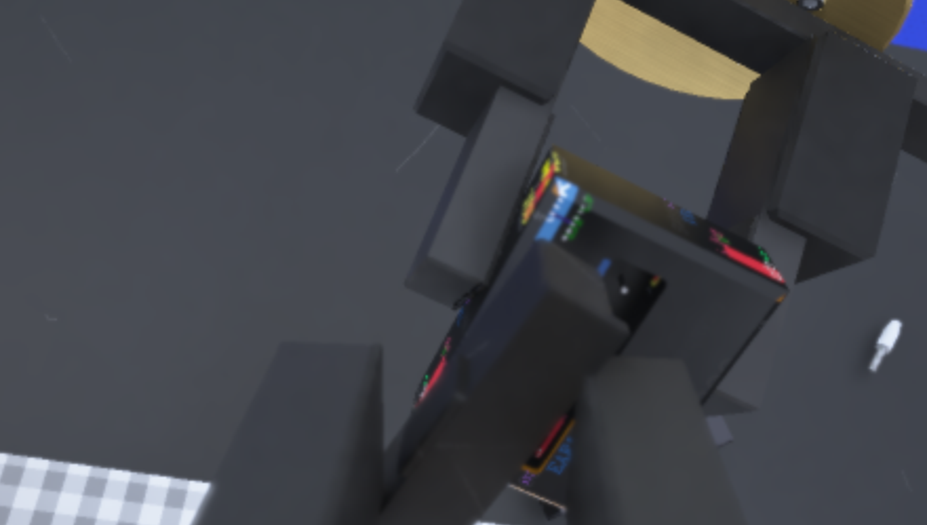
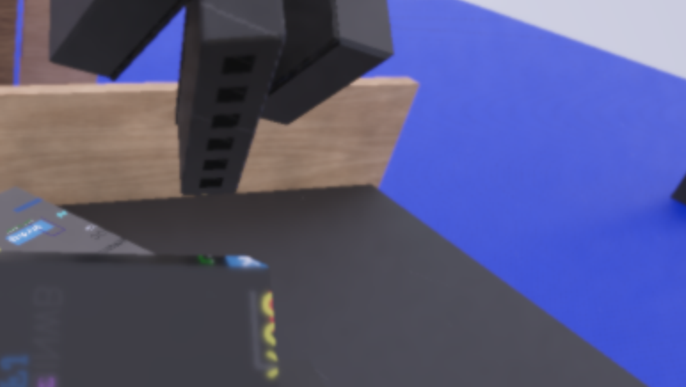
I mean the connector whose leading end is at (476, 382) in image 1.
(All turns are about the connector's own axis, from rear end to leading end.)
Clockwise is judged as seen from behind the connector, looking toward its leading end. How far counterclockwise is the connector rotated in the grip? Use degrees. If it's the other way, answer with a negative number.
-30
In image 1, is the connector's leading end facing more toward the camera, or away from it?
away
